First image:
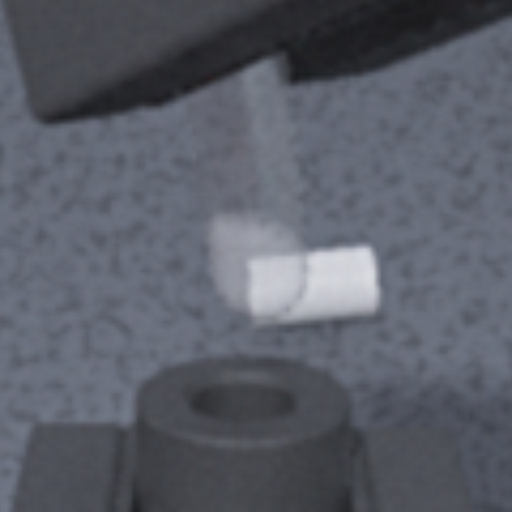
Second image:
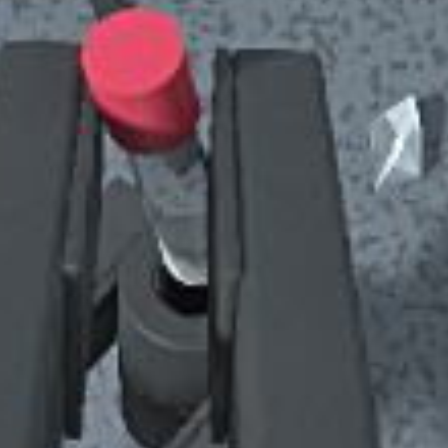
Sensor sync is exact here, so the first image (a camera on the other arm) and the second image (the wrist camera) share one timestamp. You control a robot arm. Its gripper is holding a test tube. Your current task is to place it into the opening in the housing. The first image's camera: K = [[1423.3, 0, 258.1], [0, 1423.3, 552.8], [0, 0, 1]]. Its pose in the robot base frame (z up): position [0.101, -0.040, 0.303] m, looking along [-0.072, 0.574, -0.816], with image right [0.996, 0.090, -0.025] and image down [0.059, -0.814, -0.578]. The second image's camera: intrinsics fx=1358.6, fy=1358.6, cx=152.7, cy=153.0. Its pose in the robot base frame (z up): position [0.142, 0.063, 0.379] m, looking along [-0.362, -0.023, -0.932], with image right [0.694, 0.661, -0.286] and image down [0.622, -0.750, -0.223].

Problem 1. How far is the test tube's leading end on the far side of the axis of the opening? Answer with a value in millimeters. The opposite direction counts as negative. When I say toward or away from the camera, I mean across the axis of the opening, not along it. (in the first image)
-1.3

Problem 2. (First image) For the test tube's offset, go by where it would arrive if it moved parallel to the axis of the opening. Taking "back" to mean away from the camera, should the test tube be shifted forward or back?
back
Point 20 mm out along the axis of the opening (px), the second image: (201, 208)
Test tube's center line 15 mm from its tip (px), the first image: (245, 156)
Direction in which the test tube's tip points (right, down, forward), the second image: [0.17, 0.50, 0.85]

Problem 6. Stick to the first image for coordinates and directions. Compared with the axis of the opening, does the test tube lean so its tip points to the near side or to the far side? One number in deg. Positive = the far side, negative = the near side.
8

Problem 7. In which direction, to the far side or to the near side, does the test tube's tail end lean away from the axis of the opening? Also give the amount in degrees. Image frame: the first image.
8° to the near side

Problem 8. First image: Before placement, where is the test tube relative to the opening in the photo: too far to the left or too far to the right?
It's too far to the right.

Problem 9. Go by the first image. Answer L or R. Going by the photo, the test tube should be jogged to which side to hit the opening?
L
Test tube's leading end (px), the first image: (266, 314)
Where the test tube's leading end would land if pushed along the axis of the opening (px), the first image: (264, 401)
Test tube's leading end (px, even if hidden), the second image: (202, 265)
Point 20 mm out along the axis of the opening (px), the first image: (246, 185)
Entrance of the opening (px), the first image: (243, 395)
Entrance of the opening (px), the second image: (194, 279)

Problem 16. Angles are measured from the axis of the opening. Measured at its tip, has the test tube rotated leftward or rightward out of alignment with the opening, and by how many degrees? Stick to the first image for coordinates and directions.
Rightward, 8°
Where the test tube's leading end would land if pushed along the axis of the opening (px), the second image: (199, 294)
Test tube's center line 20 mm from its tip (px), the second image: (178, 192)

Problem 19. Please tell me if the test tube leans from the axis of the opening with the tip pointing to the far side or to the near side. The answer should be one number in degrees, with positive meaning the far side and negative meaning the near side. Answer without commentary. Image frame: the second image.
2

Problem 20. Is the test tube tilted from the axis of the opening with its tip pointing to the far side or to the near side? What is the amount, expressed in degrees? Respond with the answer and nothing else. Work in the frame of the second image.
2° to the far side
